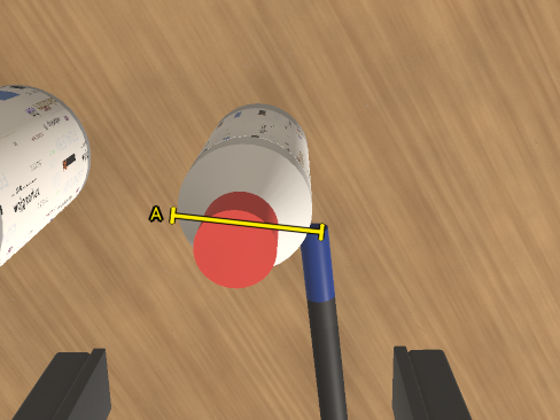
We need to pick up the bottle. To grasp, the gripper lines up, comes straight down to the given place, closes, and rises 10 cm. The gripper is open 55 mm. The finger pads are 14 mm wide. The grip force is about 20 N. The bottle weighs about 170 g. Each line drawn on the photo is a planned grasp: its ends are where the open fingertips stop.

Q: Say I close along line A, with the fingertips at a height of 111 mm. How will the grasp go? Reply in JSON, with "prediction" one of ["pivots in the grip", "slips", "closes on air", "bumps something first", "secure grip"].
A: {"prediction": "secure grip"}
